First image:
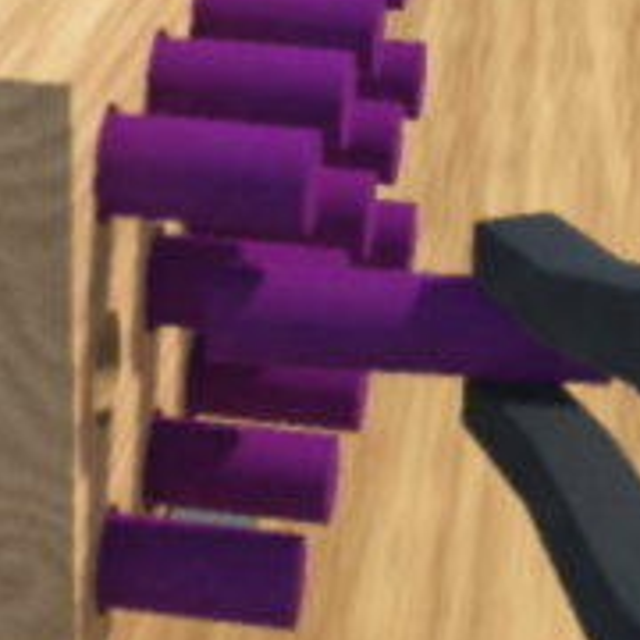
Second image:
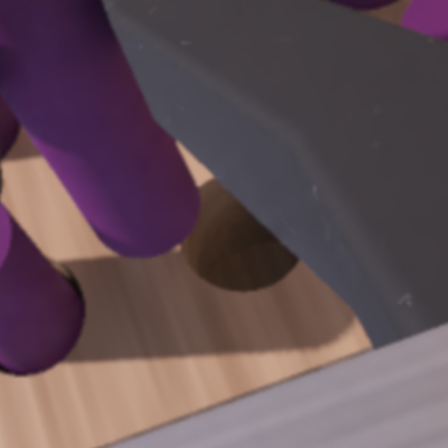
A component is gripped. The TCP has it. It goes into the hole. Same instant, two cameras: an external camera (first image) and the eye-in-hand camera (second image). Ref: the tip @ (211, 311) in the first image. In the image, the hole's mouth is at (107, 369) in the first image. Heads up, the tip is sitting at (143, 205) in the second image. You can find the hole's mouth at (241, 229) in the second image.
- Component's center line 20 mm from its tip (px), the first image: (341, 318)
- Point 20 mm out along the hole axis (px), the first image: (234, 382)
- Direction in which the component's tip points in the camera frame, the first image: [-0.99, -0.06, 0.11]
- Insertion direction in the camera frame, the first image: [-0.98, -0.10, 0.17]
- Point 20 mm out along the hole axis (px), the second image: (218, 173)
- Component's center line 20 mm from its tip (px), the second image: (103, 134)
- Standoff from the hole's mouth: 16 mm
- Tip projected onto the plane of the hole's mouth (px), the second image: (167, 246)
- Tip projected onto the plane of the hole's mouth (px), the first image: (110, 301)
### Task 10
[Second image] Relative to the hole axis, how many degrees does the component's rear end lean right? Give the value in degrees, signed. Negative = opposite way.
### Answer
0
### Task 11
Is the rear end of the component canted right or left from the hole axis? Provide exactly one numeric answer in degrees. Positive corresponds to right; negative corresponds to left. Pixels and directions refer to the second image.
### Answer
0
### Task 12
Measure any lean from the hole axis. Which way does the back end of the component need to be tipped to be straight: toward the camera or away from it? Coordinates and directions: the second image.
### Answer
The back end needs to be tipped toward the camera.
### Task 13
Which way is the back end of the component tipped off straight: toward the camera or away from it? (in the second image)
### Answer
The back end is tipped away from the camera.
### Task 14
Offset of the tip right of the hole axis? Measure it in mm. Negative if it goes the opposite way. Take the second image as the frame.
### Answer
-11
